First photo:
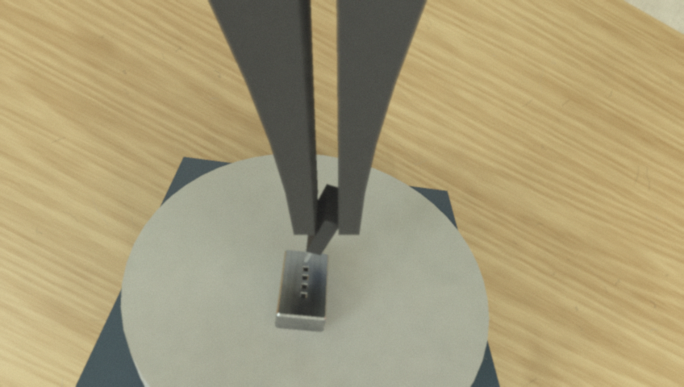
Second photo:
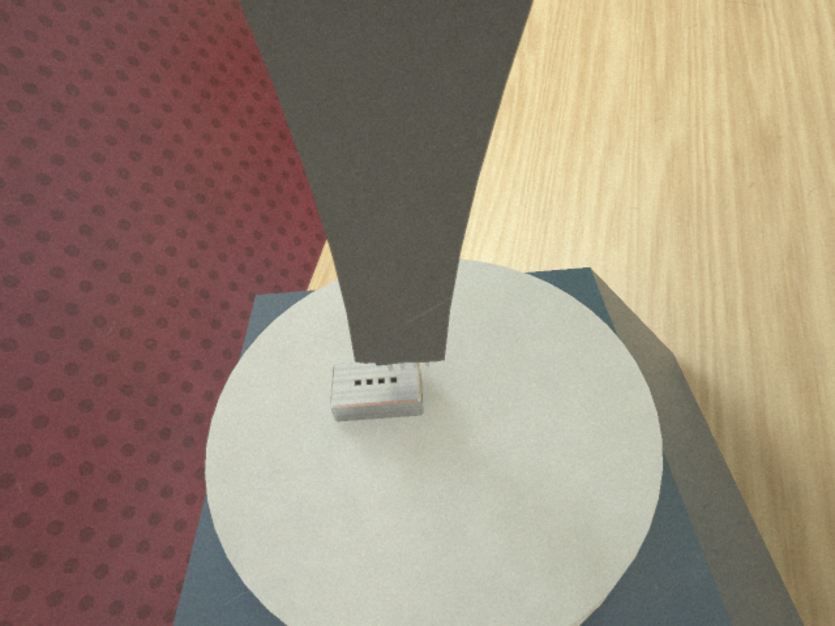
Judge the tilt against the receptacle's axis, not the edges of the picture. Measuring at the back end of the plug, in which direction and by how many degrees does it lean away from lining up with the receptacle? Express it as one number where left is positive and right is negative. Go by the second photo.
+7°
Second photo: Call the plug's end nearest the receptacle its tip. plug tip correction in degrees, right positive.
-7
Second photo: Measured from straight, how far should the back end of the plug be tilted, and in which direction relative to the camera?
12°, away from the camera
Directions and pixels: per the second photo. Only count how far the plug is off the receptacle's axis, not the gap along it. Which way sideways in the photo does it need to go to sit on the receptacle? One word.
left
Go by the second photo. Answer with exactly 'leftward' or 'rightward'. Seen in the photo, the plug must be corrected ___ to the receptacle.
leftward
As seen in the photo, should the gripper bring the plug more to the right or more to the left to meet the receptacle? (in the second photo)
It should bring it more to the left.
